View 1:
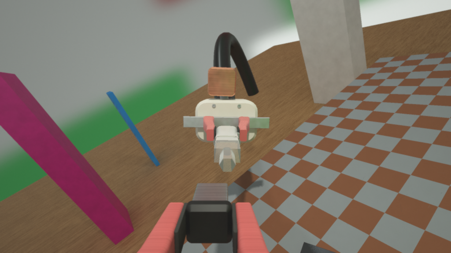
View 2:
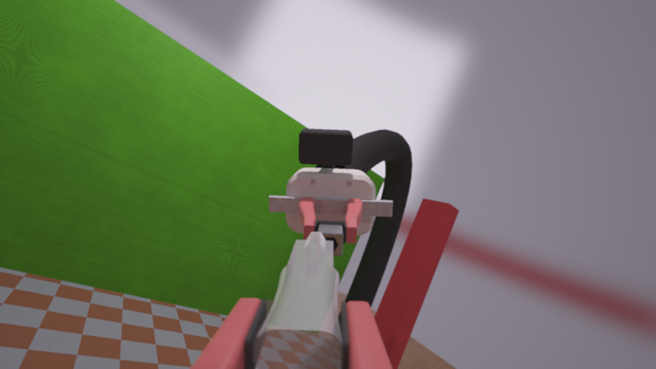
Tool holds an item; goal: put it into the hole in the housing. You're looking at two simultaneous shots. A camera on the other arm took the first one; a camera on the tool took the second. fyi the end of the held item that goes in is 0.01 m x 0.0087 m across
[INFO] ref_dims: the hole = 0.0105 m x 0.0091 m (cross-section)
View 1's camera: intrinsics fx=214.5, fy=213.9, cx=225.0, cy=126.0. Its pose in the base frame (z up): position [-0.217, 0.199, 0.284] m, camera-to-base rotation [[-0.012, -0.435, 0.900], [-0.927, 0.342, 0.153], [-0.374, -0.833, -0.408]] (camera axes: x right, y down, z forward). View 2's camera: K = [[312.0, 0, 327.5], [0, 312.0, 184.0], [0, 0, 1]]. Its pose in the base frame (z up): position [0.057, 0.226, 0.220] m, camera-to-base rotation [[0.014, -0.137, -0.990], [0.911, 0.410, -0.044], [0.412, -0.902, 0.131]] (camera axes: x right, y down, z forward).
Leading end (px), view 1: (227,165)
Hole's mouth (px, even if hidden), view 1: (212,195)
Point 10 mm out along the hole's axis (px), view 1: (213,187)
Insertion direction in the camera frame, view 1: [0.00, 0.17, -0.99]
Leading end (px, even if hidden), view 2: (316,239)
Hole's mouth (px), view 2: (330,244)
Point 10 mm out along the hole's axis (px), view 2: (329,250)
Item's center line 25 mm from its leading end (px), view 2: (313,255)
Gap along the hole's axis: 19.7 mm
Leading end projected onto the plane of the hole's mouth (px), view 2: (317,229)
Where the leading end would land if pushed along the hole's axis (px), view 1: (227,178)
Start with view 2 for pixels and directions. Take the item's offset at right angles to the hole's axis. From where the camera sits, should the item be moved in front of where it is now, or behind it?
behind
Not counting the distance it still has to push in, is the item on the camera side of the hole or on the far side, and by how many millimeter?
On the camera side, 9.1 mm.
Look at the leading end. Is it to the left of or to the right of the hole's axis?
Left
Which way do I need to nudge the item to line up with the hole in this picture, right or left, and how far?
Right, 8.1 mm
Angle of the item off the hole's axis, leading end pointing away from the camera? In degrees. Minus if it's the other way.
1
